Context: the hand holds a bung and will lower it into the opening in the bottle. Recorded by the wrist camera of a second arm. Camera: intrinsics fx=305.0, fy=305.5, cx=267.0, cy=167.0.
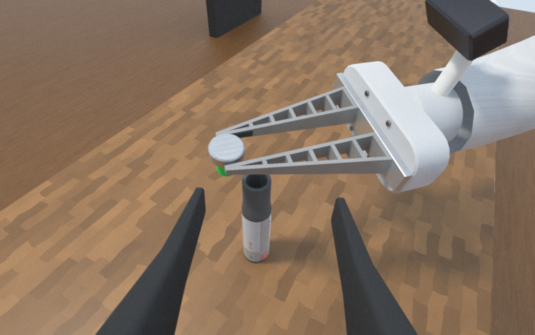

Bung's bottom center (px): (227, 167)
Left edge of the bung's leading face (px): (216, 168)
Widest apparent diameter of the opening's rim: 22 px
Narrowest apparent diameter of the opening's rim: 16 px
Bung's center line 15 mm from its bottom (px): (226, 156)
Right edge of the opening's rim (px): (267, 179)
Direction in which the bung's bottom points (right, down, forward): [-0.08, 0.59, 0.81]
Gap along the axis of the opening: 21.8 mm
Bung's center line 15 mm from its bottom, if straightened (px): (226, 153)
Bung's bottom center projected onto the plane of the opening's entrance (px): (229, 186)
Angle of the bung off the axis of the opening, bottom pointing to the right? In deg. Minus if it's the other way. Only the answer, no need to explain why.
-2
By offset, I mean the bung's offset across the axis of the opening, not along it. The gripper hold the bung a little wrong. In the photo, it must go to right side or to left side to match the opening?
Right side
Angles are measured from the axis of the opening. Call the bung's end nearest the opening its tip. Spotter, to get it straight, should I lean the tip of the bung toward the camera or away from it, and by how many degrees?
Toward the camera, 10°
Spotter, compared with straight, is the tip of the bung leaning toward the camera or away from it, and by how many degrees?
Away from the camera, 10°
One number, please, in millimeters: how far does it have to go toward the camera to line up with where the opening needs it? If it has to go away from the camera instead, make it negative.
-5.8 mm
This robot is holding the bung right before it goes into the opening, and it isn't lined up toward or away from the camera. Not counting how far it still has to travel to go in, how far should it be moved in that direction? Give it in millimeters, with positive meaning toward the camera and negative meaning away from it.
-5.8 mm
